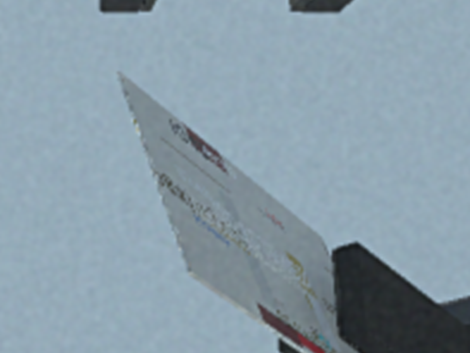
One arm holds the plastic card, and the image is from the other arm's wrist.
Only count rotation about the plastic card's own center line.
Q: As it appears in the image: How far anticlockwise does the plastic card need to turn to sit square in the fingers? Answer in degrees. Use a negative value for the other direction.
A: -19
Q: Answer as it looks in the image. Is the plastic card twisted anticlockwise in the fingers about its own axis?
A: yes
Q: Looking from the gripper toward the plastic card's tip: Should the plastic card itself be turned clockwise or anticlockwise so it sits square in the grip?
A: anticlockwise
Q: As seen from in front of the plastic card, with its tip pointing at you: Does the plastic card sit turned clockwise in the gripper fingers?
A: no
